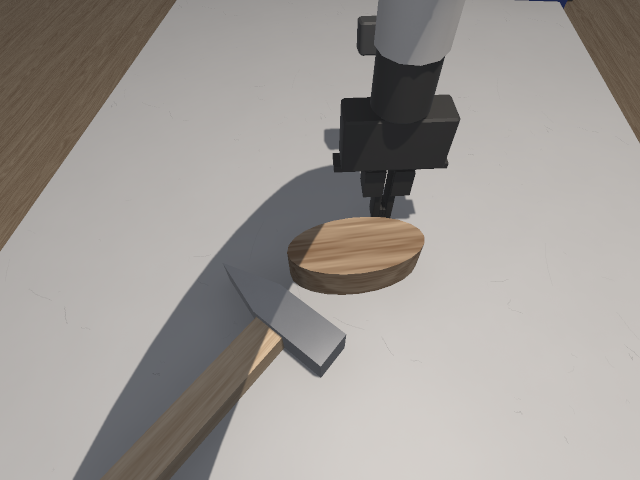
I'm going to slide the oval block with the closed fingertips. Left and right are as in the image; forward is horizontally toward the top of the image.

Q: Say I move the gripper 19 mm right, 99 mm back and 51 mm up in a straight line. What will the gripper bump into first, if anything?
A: The oval block
